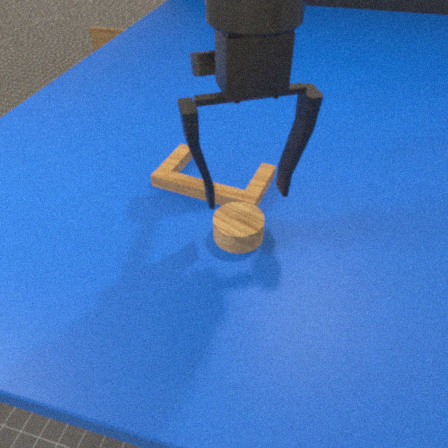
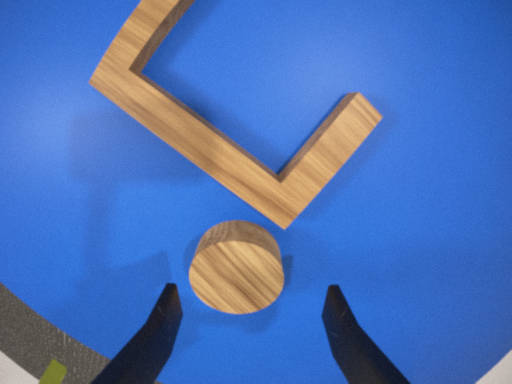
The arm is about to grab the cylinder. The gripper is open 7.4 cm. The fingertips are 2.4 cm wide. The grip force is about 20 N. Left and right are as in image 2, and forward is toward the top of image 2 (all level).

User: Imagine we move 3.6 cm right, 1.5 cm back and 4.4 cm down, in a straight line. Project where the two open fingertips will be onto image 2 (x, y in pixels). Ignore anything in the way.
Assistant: [251, 273] and [355, 270]

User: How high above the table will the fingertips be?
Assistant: 0.7 cm

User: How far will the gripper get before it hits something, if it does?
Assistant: About 3.4 cm
